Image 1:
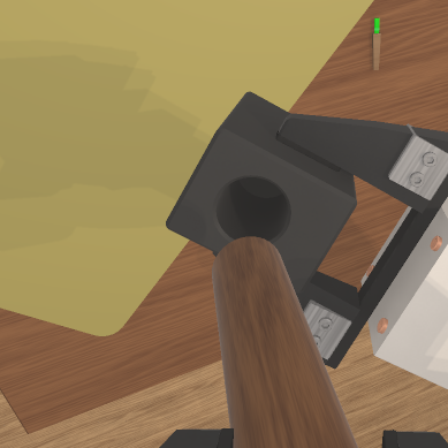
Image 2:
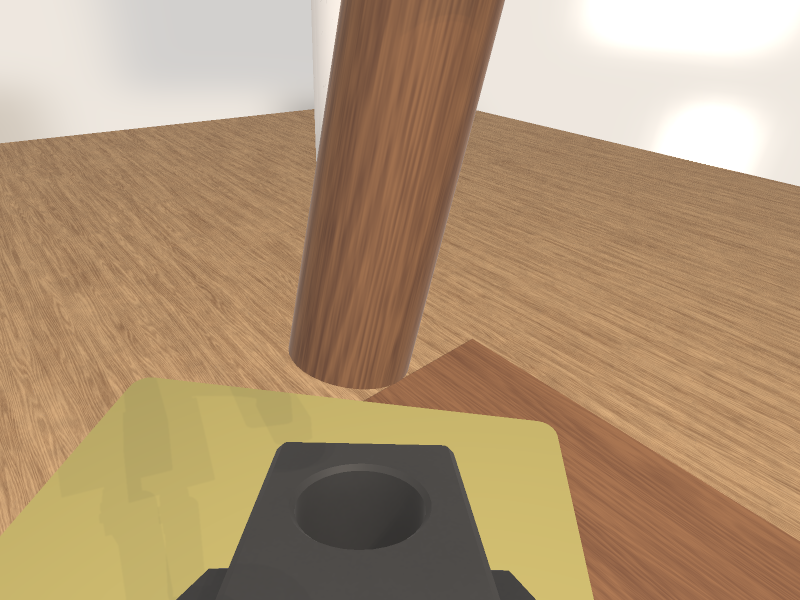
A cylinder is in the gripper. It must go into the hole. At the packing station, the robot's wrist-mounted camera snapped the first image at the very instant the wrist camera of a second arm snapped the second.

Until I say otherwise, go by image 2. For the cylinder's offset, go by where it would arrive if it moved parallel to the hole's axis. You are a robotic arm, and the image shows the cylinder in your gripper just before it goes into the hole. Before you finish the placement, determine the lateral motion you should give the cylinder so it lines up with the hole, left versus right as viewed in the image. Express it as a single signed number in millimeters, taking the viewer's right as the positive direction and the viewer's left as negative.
+2.6 mm
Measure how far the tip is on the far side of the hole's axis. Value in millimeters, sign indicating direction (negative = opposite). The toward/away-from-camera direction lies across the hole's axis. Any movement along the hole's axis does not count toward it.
-4.2
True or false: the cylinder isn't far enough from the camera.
True
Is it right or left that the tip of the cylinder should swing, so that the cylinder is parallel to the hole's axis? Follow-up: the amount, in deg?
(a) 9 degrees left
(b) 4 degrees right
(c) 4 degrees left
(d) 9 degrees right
d
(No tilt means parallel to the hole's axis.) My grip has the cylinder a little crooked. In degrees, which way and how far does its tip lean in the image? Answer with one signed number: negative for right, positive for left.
9°
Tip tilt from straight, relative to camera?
12° away from the camera.
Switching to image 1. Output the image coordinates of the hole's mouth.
[251, 212]
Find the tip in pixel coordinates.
[247, 269]
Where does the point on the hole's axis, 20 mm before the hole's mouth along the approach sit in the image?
[241, 242]
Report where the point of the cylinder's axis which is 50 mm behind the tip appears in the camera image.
[280, 397]
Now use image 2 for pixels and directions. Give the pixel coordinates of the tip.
[349, 354]
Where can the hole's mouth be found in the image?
[361, 500]
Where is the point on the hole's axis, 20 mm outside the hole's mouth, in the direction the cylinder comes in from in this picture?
[365, 389]
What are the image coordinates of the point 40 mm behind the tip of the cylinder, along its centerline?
[409, 66]
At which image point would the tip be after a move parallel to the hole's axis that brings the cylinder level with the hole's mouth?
[344, 516]
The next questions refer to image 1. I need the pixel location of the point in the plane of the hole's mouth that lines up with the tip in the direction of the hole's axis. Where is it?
[260, 225]
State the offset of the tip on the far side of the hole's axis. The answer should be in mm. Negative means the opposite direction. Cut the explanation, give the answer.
+3.3
